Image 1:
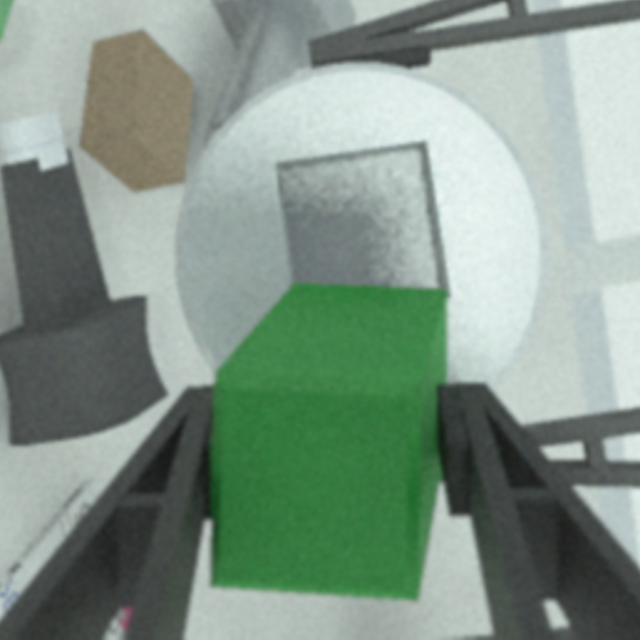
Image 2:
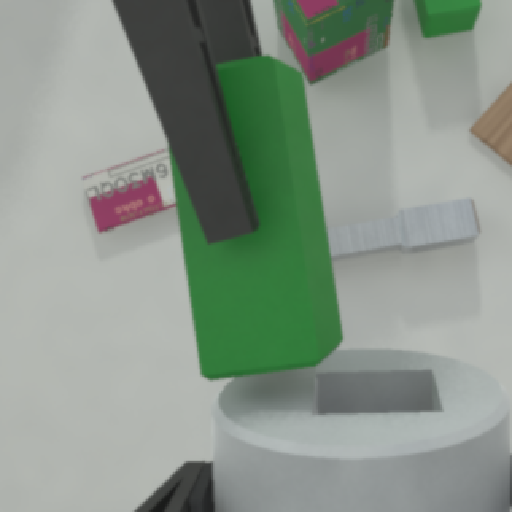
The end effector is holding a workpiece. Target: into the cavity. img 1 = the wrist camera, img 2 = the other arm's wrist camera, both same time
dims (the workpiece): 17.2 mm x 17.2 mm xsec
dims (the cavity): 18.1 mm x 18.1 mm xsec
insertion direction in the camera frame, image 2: [0.02, 1.00, 0.08]
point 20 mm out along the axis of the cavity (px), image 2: [373, 256]
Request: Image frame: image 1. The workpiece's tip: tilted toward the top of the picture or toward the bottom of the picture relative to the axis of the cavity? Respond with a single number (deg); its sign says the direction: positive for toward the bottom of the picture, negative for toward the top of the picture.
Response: -9
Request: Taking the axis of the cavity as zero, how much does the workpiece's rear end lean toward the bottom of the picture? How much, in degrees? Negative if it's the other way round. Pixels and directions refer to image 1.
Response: 9
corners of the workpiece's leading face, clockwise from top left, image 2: [210, 380], [243, 360], [337, 347], [315, 366]
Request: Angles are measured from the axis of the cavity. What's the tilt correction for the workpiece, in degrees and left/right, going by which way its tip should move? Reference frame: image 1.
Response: 7° left
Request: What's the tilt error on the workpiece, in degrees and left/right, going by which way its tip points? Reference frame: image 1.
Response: 7° right
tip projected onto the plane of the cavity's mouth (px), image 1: [369, 360]
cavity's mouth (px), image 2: [375, 390]
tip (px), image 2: [277, 363]
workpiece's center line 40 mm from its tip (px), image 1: [320, 474]
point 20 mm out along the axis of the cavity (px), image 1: [365, 226]
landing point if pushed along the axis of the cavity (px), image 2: [277, 390]
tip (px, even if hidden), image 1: [370, 362]
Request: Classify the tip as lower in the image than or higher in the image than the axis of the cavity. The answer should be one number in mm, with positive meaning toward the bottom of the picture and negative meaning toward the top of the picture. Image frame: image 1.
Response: 14
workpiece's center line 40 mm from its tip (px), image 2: [237, 96]
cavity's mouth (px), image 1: [362, 229]
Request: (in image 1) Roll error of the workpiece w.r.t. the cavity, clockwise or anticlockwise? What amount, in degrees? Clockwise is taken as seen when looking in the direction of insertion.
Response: clockwise, 10 degrees
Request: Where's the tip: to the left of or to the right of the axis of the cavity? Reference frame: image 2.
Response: left
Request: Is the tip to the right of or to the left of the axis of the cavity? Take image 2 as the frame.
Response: left
